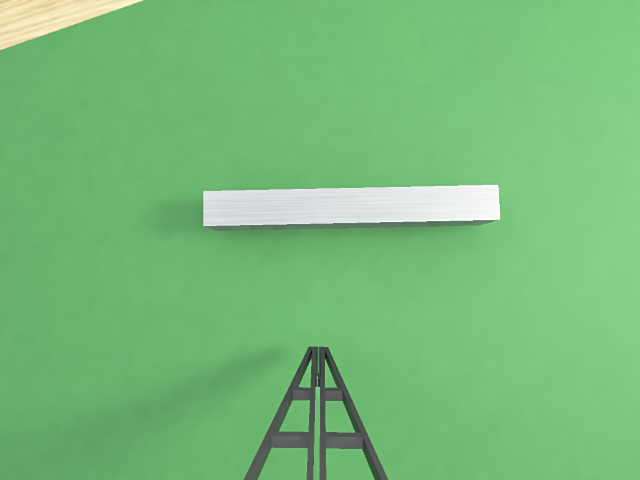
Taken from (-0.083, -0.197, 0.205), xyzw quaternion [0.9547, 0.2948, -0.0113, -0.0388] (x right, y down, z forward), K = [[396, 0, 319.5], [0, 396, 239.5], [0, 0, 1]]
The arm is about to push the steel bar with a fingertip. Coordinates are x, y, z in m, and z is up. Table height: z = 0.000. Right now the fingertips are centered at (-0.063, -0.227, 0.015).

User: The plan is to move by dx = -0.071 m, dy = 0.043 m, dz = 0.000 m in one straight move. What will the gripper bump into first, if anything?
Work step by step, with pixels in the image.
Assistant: Path of the gripper's tip: (318, 350) to (247, 191)
Height above the table: 0.015 m to 0.015 m
After 0.063 m, a finger hits the steel bar at (258, 226).
Answer: The steel bar

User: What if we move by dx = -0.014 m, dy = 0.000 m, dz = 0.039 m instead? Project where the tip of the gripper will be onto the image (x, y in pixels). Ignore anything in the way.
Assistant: (287, 350)
